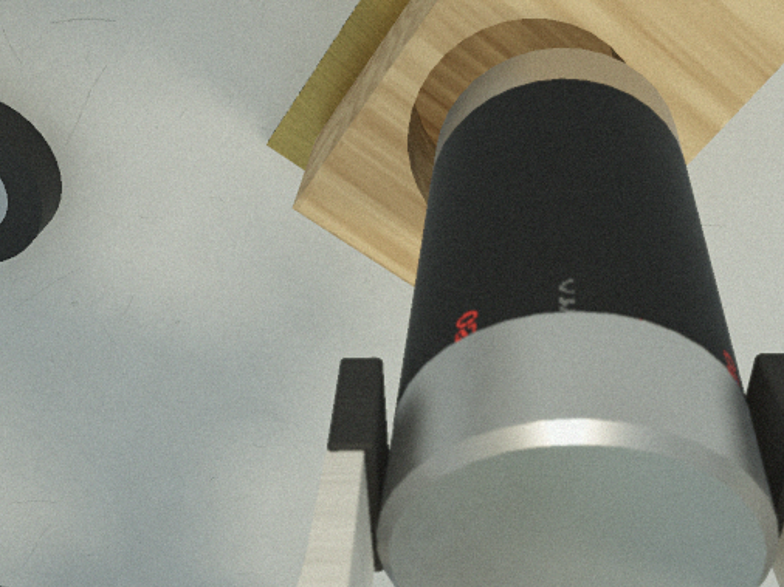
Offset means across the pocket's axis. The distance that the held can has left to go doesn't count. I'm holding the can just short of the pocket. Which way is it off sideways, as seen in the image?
Right.
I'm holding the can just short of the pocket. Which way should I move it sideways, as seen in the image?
Left.
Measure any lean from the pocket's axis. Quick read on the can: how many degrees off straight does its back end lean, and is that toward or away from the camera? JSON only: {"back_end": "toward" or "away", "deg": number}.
{"back_end": "away", "deg": 7}
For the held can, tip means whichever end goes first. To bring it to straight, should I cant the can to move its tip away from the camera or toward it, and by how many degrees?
Tip away from the camera, 7°
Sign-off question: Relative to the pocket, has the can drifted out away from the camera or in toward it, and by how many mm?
Out away from the camera, 3.4 mm
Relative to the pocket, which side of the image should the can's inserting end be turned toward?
Left
